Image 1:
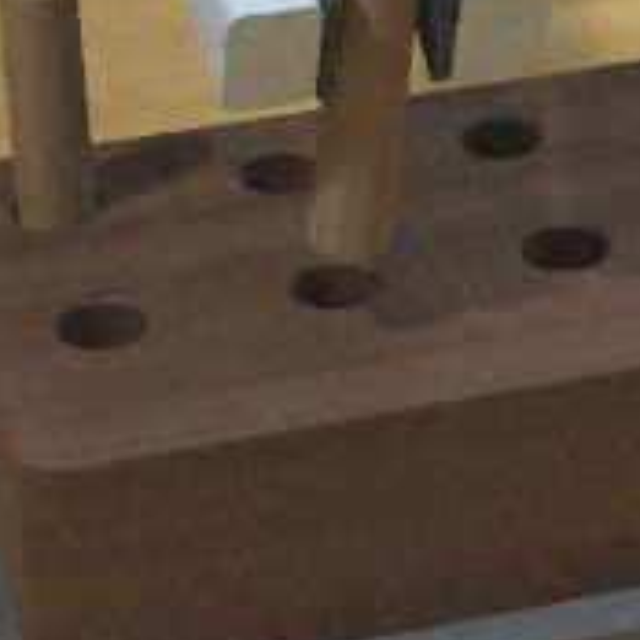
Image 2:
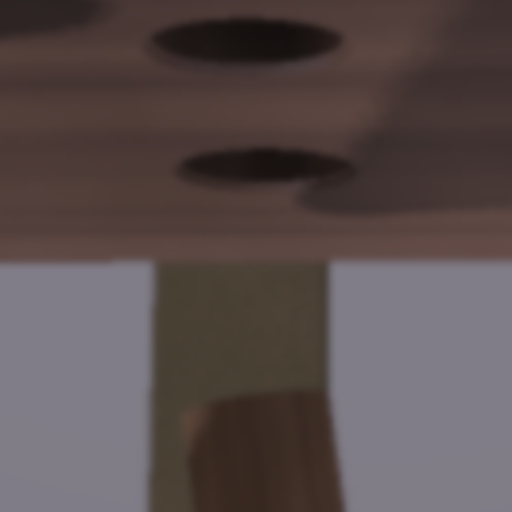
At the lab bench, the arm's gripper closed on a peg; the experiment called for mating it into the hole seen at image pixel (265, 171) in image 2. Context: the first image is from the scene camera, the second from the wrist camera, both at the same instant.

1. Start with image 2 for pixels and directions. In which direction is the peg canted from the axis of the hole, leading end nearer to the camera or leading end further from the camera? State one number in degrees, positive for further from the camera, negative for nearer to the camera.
-1

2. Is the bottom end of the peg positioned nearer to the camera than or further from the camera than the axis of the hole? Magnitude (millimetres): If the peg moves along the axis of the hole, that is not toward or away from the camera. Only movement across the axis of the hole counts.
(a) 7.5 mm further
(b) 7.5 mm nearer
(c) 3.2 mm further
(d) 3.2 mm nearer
a
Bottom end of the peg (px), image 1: (347, 237)
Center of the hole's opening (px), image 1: (337, 283)
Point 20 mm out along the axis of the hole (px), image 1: (326, 74)
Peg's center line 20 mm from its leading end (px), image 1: (373, 19)
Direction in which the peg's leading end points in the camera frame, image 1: [-0.15, 0.84, 0.53]
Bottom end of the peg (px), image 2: (256, 404)
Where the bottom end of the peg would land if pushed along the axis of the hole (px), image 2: (258, 209)
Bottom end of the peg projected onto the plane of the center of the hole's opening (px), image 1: (352, 329)
